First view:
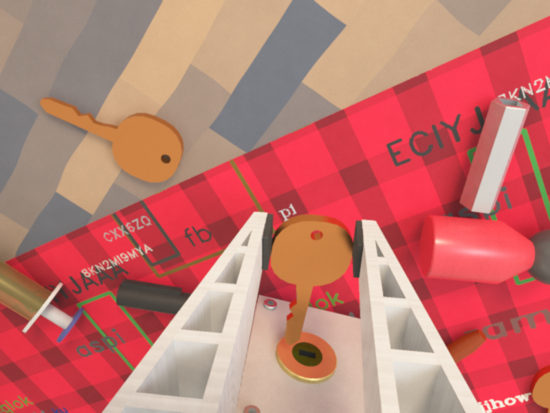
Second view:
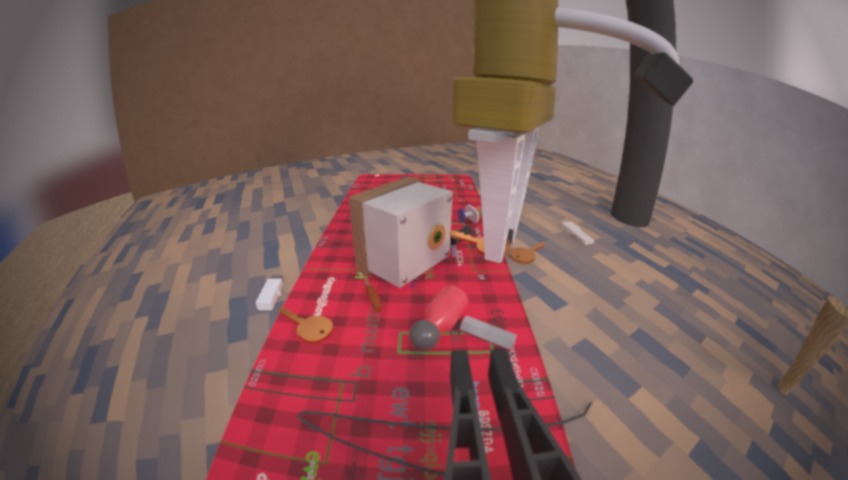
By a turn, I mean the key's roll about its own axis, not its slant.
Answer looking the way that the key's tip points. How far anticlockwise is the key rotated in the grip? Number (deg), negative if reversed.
9

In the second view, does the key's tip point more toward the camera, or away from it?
away
